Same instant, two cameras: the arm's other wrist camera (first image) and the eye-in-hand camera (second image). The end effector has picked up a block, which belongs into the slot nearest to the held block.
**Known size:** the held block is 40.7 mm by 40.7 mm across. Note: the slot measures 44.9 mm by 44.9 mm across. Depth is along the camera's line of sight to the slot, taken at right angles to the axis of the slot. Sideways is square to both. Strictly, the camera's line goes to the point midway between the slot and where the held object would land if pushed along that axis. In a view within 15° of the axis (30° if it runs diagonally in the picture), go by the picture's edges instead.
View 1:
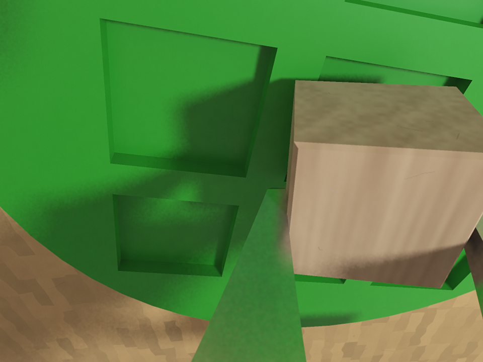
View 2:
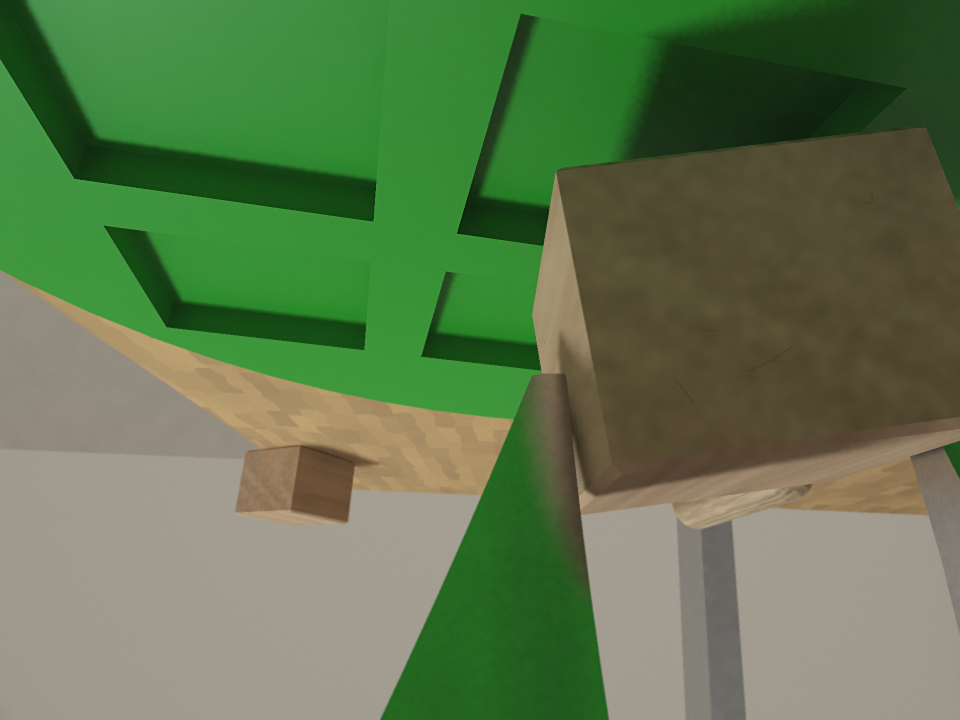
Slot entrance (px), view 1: [369, 135]
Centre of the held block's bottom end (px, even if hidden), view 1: [358, 147]
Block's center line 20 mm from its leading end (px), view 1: [368, 189]
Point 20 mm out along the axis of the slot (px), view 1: [393, 175]
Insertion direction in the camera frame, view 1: [-0.06, -0.65, 0.76]
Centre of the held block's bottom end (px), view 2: [688, 233]
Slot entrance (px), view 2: [641, 174]
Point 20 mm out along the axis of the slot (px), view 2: [645, 305]
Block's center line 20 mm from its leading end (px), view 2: [723, 372]
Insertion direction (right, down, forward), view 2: [0.06, -0.93, 0.35]
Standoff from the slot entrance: 8 mm
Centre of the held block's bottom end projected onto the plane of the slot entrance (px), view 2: [685, 182]
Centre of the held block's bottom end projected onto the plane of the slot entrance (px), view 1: [350, 132]
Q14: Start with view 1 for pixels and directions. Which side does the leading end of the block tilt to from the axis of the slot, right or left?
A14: Right
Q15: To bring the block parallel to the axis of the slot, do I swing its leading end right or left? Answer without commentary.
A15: Left
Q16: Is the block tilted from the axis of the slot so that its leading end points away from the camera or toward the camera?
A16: Away
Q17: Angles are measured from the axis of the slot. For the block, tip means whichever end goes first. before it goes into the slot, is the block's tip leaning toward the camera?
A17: no
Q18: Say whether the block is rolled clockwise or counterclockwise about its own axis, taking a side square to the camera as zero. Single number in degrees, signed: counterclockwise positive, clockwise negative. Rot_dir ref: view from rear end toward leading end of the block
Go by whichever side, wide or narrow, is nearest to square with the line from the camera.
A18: -21.7
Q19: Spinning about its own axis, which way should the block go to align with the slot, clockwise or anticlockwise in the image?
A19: It should go clockwise.
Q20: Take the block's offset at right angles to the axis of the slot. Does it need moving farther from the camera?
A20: Yes.
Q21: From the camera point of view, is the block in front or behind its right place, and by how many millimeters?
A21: In front, 5 mm
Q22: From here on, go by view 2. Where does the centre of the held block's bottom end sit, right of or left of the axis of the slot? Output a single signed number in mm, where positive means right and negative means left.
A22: +6
